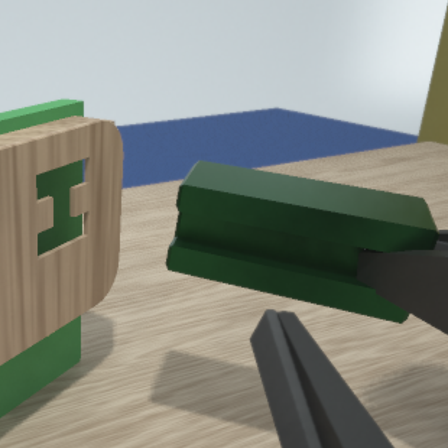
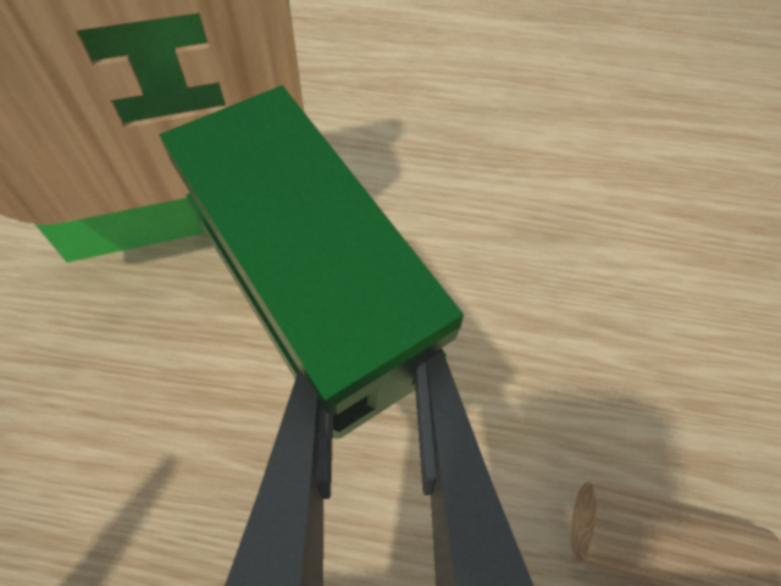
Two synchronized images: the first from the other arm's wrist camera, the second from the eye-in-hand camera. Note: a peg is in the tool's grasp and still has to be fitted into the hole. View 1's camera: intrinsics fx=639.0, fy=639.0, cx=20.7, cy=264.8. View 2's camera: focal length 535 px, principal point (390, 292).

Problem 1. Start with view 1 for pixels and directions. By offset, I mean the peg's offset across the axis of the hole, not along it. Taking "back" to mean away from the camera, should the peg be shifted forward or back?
forward
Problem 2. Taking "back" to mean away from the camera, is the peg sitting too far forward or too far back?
too far back
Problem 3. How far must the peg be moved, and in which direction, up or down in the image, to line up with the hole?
5.9 mm down
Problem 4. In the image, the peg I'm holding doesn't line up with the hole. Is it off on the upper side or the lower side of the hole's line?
upper
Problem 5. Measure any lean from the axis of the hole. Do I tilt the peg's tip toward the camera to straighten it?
No.
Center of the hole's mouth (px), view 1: (64, 207)
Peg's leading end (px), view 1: (180, 213)
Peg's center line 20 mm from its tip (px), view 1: (250, 226)
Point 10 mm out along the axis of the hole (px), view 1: (90, 213)
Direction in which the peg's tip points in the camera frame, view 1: [-0.91, -0.22, 0.34]
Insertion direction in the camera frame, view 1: [-0.76, -0.24, 0.61]
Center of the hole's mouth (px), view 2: (159, 74)
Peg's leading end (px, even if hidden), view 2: (233, 151)
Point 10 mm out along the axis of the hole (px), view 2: (162, 100)
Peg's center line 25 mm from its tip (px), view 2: (290, 234)
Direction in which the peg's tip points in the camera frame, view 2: [-0.56, -0.75, 0.35]
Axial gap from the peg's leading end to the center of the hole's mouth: 32.5 mm
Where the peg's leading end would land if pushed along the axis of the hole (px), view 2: (213, 61)
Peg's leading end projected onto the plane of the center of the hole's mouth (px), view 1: (88, 193)
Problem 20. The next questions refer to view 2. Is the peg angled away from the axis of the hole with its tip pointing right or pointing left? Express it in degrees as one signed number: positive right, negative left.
-18
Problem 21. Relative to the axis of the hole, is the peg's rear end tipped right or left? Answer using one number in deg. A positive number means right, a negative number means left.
18
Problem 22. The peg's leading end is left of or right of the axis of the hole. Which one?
Right
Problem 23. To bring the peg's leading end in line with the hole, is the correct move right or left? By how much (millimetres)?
13.1 mm left
